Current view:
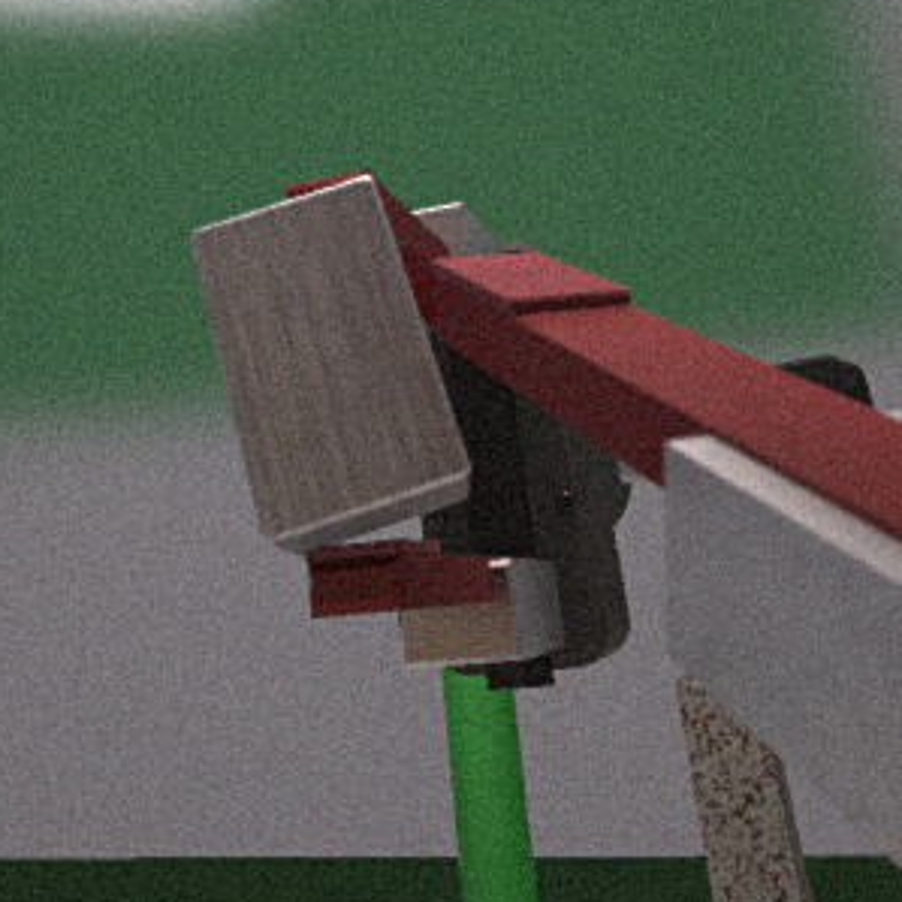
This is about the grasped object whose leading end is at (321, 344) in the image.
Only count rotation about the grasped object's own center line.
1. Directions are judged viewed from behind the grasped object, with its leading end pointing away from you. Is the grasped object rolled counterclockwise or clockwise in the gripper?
clockwise

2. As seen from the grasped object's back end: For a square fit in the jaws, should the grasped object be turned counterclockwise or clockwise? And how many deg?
12 degrees counterclockwise
